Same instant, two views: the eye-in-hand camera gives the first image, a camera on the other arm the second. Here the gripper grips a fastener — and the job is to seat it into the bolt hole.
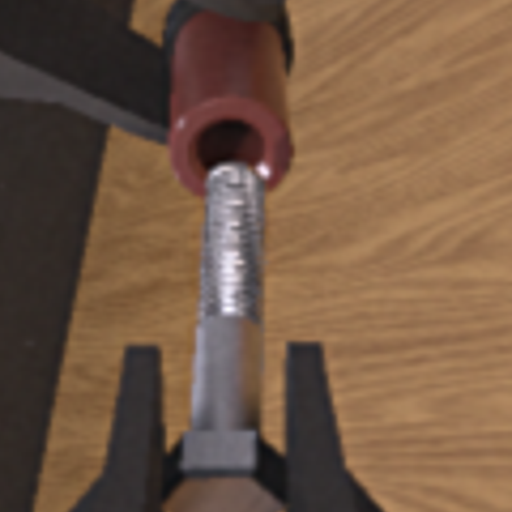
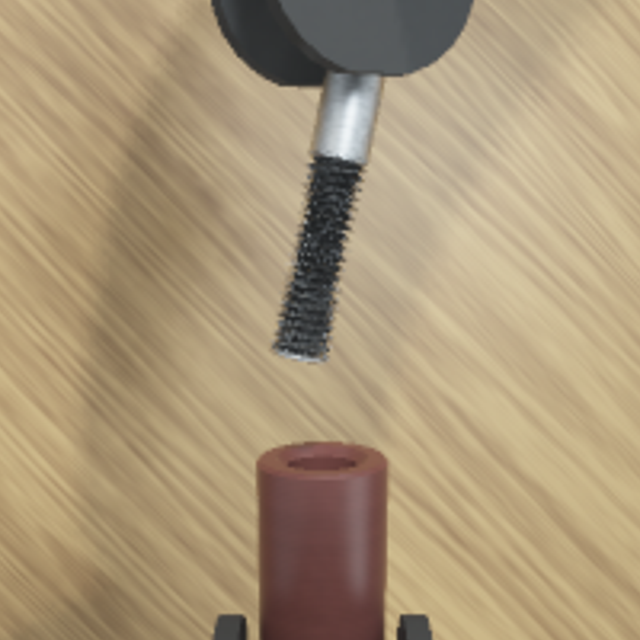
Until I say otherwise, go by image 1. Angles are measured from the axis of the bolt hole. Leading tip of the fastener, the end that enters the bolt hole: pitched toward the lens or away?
Toward the lens
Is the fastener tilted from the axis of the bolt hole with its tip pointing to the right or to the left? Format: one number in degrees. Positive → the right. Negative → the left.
+3
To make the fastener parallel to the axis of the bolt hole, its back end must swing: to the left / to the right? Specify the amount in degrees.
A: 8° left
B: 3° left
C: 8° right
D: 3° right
D
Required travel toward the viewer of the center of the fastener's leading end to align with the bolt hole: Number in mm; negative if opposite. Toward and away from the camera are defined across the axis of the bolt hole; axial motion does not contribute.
-2.3
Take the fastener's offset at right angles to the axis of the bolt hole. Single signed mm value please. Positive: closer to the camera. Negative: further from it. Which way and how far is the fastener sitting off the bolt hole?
2.3
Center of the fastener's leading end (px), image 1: (236, 185)
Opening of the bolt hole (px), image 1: (231, 153)
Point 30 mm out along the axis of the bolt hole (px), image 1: (236, 328)
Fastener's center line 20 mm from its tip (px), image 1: (230, 343)
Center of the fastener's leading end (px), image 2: (298, 357)
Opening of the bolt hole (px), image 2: (322, 457)
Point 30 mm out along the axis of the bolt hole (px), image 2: (320, 149)
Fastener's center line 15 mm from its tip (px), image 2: (329, 203)
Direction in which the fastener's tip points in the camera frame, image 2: [-0.20, 0.98, 0.09]
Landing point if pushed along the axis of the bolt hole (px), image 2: (299, 459)
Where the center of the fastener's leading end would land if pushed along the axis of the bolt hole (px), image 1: (235, 134)
